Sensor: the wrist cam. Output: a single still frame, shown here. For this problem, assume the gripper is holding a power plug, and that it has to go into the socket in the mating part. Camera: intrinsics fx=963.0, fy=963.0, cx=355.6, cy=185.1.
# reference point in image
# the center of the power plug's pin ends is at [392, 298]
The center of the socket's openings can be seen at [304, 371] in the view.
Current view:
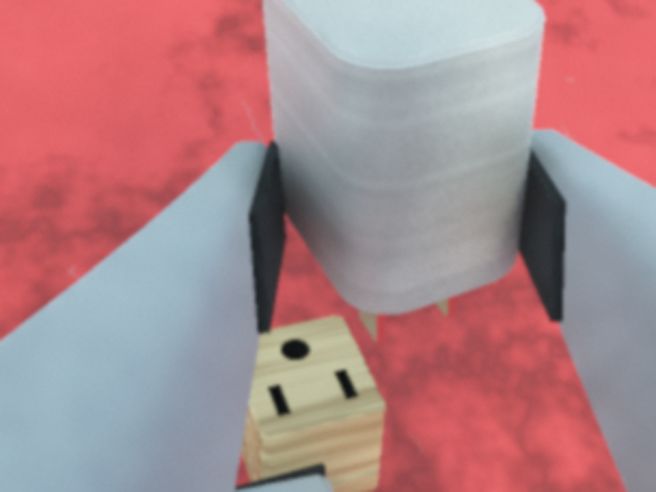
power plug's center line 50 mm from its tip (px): [395, 29]
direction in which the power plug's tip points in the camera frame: [0.02, 0.80, 0.60]
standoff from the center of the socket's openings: 0.024 m
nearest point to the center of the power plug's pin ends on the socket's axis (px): [306, 275]
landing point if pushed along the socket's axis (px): [383, 395]
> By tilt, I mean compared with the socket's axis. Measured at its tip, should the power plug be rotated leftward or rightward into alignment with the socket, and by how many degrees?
Leftward, 4°
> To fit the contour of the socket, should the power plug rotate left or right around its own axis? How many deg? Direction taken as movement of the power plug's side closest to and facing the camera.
left, 6 deg
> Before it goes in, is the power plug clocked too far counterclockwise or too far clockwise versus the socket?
counterclockwise
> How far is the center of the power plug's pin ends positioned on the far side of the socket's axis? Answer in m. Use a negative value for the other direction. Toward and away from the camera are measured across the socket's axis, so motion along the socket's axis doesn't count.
-0.005
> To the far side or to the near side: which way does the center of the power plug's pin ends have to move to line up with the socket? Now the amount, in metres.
far side, 0.005 m
